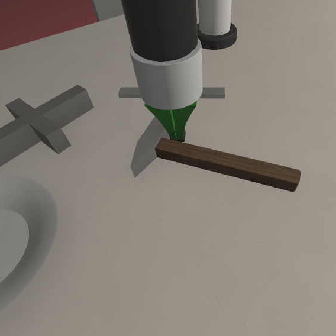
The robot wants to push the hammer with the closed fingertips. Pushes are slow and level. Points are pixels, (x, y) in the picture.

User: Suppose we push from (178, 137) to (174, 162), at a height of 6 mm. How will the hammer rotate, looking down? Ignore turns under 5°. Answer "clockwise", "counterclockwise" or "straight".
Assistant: clockwise
